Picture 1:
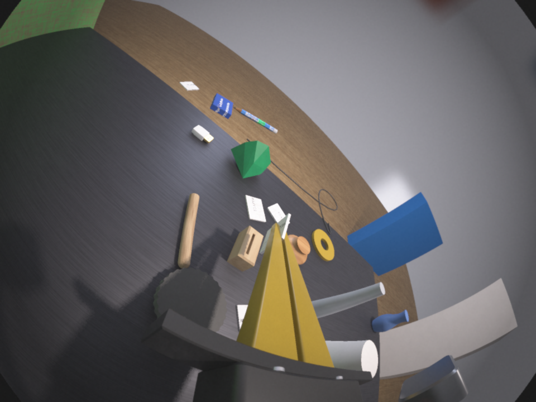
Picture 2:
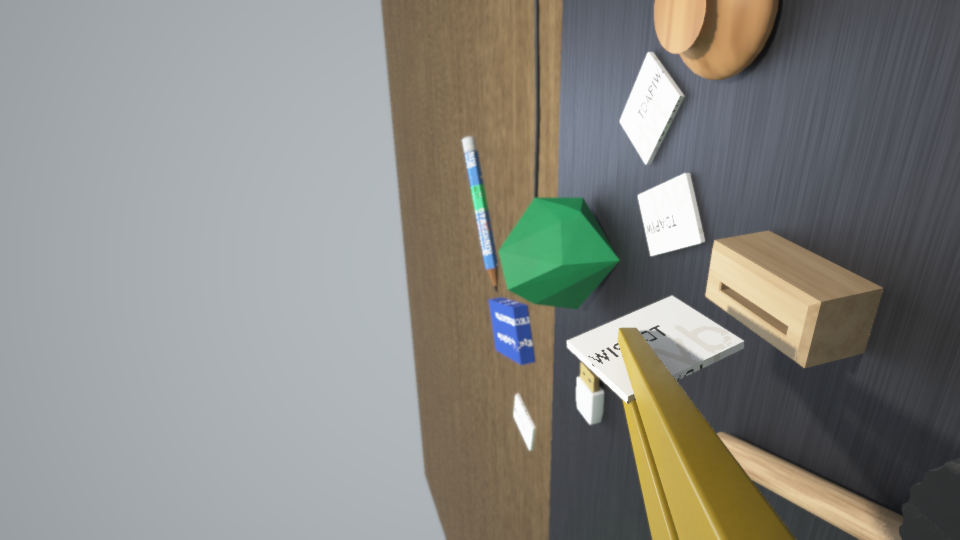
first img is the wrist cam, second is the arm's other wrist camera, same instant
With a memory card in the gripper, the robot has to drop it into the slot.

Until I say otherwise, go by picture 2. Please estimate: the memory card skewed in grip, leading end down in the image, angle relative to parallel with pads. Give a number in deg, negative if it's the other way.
-8
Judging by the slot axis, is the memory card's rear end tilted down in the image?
Yes
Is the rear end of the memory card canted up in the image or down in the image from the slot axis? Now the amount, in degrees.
Down, 10°
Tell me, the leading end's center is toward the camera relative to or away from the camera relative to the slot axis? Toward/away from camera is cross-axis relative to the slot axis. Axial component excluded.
Toward
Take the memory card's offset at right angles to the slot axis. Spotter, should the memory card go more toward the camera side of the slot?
No
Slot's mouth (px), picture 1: (250, 243)
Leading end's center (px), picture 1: (264, 242)
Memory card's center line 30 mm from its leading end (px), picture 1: (285, 226)
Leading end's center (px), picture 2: (706, 319)
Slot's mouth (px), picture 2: (750, 307)
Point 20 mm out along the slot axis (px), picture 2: (684, 321)
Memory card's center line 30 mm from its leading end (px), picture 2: (602, 367)
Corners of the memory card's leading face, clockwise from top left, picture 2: (672, 295), (744, 340), (744, 348), (672, 302)
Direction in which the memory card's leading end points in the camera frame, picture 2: [0.90, -0.33, 0.29]
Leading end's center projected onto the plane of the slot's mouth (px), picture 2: (767, 306)
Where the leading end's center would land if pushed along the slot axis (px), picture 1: (251, 249)
